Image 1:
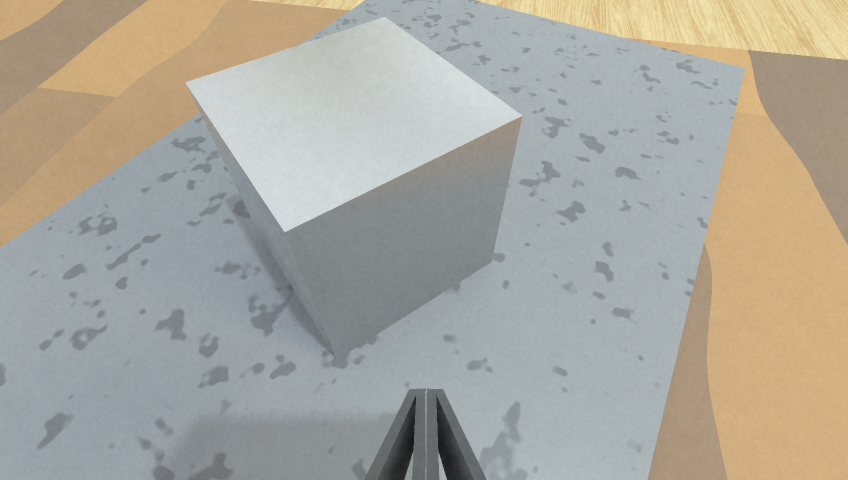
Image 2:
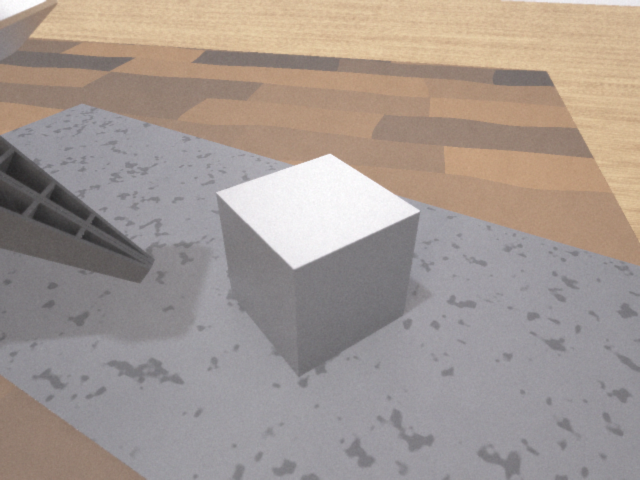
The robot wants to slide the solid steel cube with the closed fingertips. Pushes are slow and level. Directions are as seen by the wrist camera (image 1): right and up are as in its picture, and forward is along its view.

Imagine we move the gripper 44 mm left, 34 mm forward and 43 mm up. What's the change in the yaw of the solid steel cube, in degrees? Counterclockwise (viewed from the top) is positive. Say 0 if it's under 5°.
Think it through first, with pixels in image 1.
The push goes from (426, 411) to (268, 207).
In image 1, it goes mostly up.
The center of mass is at (361, 185). Projected to the push's height, it's at (357, 163).
The push's line passes left of the center of mass.
Pushing up, left of the center of mass, turns it clockwise.
Answer: -32

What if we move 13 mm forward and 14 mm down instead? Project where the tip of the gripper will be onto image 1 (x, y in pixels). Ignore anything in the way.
(425, 450)

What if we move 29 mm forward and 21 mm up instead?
(425, 290)

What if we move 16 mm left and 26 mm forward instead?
(365, 372)
